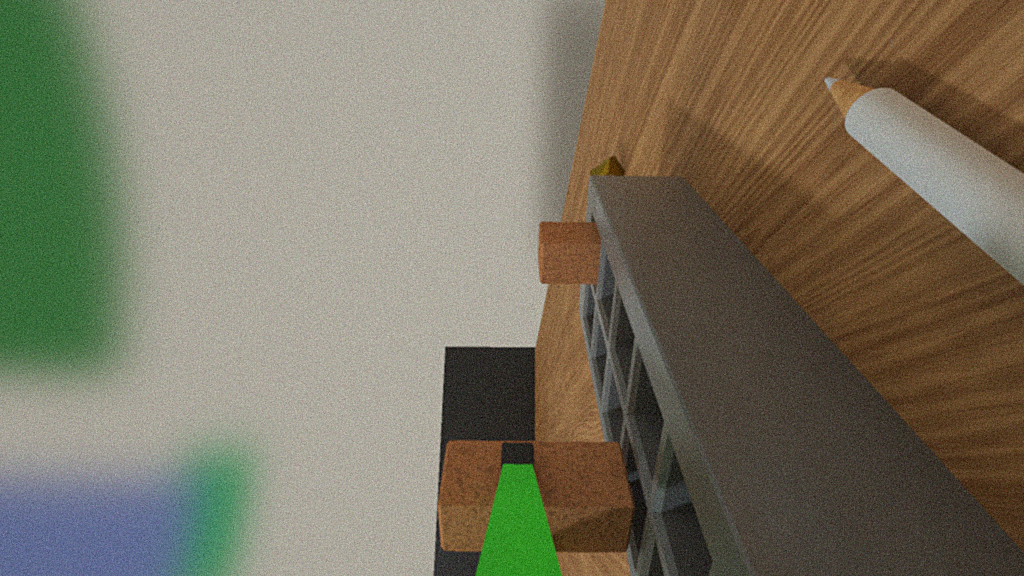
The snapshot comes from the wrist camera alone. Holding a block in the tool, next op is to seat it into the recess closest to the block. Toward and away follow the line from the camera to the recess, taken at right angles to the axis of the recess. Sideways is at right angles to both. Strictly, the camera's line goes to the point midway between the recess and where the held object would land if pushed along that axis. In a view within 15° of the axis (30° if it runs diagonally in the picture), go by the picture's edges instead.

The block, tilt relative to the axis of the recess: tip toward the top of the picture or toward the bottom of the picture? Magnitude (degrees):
0 degrees
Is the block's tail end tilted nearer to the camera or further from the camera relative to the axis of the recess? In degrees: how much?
0 degrees
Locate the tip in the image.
(624, 495)
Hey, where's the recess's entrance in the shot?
(630, 494)
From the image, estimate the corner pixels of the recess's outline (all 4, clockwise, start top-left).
(626, 431), (645, 508), (634, 564), (618, 484)
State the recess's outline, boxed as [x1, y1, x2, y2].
[618, 431, 645, 564]
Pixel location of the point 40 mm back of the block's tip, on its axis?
(476, 493)
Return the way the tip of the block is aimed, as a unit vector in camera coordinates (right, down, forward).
[1.00, 0.01, 0.00]
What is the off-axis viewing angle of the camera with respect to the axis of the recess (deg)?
78 degrees
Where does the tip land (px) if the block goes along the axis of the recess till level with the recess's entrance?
(629, 495)
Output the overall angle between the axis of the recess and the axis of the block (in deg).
0 degrees
